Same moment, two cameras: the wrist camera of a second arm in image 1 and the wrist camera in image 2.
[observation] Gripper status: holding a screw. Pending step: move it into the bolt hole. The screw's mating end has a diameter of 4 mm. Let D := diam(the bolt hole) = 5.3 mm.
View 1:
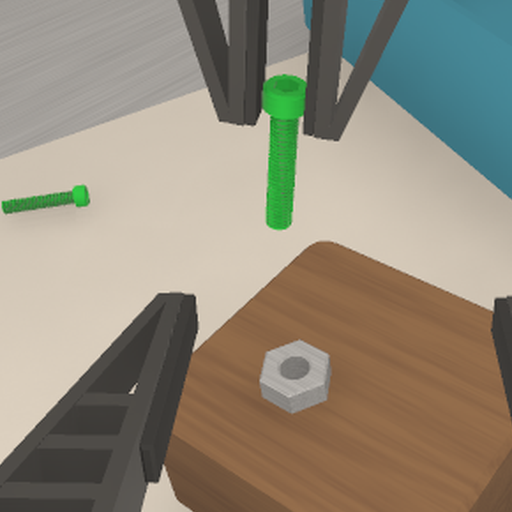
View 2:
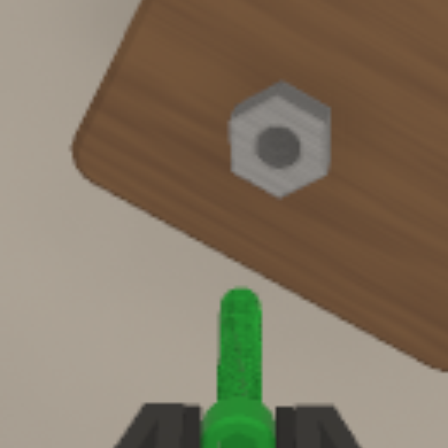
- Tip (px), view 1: [278, 222]
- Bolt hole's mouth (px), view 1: [294, 366]
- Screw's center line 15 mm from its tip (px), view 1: [283, 138]
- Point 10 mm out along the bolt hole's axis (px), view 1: [288, 327]
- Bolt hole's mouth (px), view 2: [277, 149]
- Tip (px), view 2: [240, 304]
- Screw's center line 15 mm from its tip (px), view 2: [239, 391]
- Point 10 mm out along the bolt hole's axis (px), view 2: [264, 187]
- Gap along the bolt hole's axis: 34 mm
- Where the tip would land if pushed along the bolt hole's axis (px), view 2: [288, 156]
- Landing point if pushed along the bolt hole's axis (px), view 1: [300, 370]

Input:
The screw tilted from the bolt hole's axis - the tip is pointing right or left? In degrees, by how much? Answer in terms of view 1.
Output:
9° left

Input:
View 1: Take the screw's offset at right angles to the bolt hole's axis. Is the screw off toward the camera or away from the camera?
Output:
toward the camera

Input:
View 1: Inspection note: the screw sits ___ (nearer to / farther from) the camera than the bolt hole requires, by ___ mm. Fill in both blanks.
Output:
Nearer to, 1 mm

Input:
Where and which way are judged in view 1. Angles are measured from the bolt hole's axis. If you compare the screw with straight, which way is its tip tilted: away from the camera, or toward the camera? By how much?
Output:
Away from the camera, 2 degrees

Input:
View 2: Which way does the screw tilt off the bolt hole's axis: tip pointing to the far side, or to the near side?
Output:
Far side

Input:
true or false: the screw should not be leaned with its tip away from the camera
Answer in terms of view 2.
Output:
true

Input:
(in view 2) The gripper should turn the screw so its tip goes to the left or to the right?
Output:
So the tip goes to the right.

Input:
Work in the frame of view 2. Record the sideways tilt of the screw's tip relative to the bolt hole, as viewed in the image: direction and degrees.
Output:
Left, 9°

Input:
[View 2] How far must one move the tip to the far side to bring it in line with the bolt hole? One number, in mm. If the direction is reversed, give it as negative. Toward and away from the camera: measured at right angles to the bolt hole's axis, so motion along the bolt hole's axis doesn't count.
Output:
0
